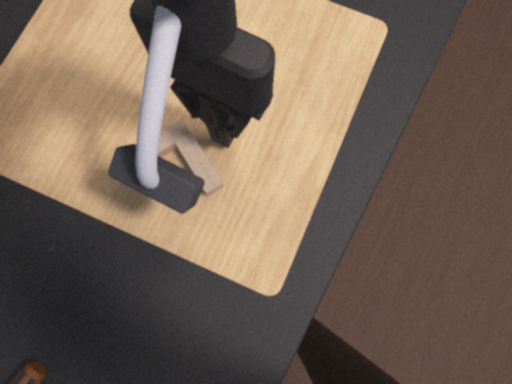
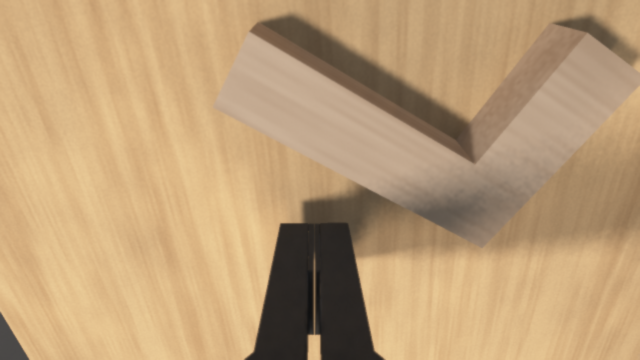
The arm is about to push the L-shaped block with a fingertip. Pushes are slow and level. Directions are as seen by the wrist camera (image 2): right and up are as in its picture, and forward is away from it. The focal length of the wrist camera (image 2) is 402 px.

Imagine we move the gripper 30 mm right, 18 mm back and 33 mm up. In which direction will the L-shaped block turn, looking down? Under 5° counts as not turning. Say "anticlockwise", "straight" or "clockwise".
straight
